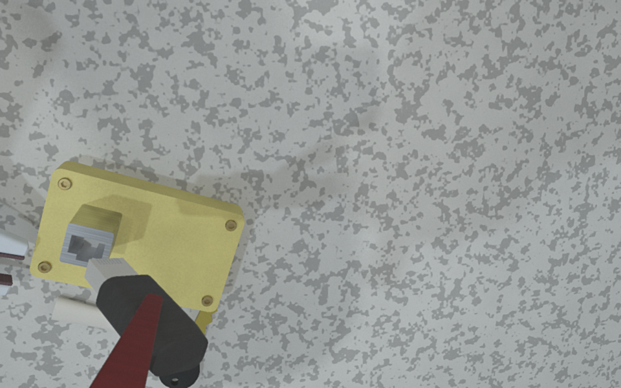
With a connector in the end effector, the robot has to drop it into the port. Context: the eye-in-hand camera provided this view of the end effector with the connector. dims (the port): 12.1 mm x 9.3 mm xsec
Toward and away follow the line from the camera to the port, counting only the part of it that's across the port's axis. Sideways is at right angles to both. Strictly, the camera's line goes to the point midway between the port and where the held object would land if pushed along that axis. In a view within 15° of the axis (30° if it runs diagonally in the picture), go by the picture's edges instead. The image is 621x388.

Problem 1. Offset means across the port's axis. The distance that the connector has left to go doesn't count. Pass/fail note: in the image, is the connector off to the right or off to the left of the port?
Off to the right
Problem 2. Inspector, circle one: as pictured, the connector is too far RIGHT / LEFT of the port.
Right
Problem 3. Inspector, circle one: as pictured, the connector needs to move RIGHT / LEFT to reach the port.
Left
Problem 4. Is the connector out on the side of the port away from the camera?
No
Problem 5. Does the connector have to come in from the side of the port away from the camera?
No
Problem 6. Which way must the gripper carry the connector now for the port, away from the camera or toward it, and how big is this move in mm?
Away from the camera, 6.5 mm.
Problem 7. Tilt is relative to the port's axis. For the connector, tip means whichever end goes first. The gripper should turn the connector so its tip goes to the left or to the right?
So the tip goes to the right.
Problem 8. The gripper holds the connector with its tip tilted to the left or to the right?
The tip is tilted to the left.
